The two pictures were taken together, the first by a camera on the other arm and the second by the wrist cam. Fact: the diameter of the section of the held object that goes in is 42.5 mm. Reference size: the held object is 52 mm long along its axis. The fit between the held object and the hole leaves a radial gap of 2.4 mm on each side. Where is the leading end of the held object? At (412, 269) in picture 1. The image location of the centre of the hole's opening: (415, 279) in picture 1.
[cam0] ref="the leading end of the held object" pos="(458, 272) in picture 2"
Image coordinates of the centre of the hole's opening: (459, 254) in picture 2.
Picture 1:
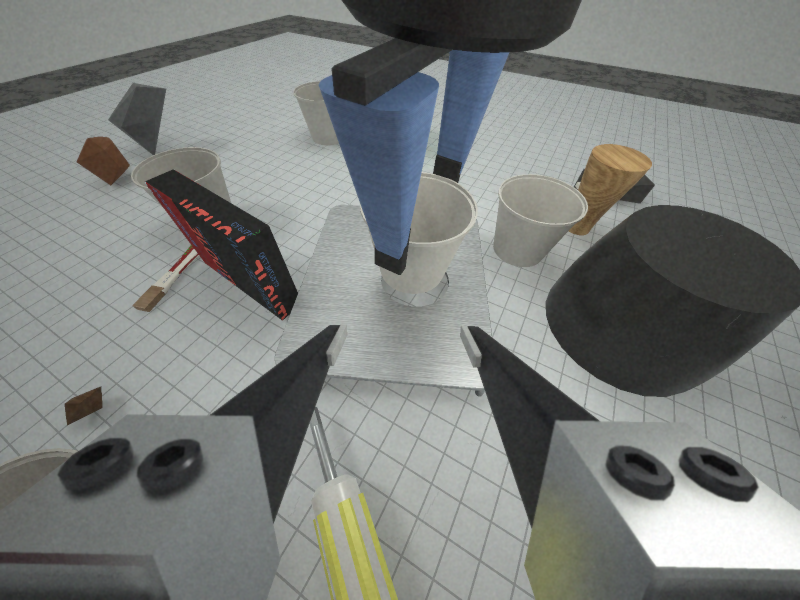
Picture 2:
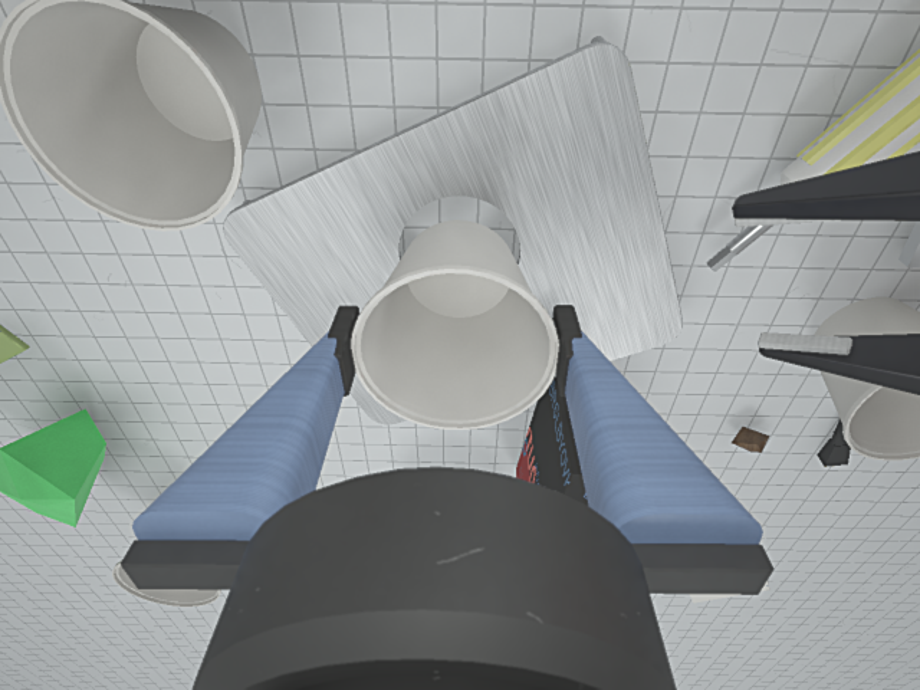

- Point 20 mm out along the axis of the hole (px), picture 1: (416, 258)
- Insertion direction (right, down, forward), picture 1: [-0.02, 0.60, 0.80]
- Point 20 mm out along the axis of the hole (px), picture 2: (458, 282)
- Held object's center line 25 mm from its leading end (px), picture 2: (457, 309)
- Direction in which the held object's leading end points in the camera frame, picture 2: [0.02, -0.63, 0.78]
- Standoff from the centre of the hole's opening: 8.6 mm
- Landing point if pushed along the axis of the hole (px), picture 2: (459, 260)
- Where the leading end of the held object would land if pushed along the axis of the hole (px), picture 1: (411, 277)

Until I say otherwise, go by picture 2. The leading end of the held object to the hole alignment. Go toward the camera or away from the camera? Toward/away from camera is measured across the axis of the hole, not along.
Toward

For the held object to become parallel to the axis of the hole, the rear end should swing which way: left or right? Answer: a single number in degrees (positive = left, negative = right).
0

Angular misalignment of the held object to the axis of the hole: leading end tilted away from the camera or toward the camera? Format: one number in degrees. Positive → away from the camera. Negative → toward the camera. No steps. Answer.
+1

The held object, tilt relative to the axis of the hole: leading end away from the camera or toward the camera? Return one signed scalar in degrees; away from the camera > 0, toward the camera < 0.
+1
